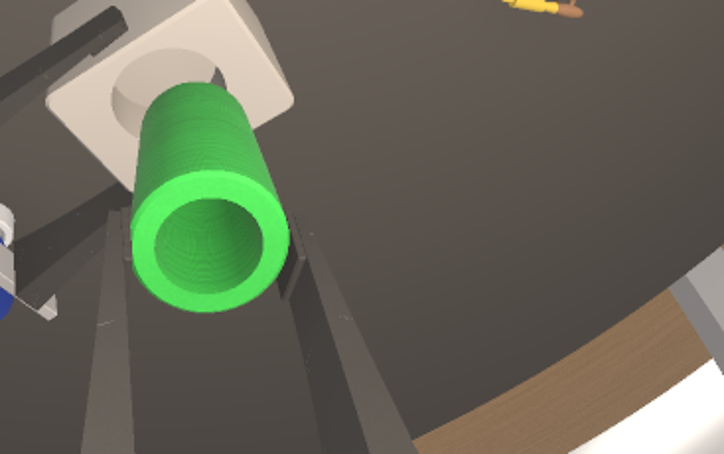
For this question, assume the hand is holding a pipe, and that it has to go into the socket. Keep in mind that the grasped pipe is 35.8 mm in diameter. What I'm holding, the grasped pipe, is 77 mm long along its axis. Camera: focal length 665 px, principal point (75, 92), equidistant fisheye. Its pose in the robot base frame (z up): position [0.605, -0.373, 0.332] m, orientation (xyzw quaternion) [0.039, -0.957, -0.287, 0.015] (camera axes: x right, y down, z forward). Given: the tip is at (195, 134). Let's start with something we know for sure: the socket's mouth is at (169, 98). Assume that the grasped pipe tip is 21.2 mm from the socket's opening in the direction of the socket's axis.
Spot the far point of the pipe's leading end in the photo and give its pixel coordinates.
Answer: (203, 184)
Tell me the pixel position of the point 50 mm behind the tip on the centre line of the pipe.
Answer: (203, 197)
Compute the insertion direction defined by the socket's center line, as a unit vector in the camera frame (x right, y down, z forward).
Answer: [0.01, -0.56, 0.83]
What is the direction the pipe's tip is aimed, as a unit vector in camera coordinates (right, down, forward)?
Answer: [0.13, -0.26, 0.96]
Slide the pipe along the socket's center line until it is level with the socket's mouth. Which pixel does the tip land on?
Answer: (187, 97)
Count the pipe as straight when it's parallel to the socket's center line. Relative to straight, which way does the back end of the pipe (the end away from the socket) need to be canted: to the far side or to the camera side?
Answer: Far side
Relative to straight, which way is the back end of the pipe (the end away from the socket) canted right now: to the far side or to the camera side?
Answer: Camera side
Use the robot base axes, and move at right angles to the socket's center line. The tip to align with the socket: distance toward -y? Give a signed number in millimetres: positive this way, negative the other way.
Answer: -0.9
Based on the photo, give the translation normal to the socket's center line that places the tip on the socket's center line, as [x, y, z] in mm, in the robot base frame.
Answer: [6.2, 0.9, -0.1]
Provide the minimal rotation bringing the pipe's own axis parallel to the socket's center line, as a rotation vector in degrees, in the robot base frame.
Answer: [-18, -9, 0]
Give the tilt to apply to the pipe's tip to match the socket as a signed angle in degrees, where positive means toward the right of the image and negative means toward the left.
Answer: -2°
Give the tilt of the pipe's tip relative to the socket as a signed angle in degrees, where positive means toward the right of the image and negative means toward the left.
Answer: +2°
